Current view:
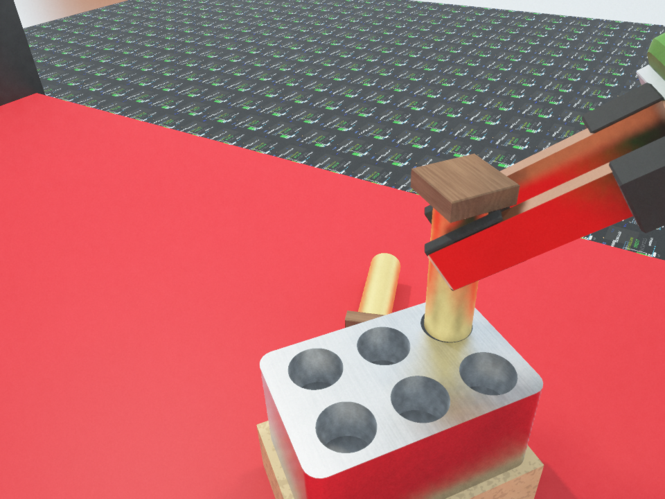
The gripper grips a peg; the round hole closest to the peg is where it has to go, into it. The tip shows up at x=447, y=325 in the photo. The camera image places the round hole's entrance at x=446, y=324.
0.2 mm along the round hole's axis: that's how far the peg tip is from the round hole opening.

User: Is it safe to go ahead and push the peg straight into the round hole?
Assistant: Yes. It's lined up and straight, so push it straight in.
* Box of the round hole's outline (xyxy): [420, 307, 472, 342]
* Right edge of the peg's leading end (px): x=471, y=328
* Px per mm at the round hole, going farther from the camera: 1.4
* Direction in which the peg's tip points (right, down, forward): [0.03, 0.82, 0.57]
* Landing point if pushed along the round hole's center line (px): x=447, y=325
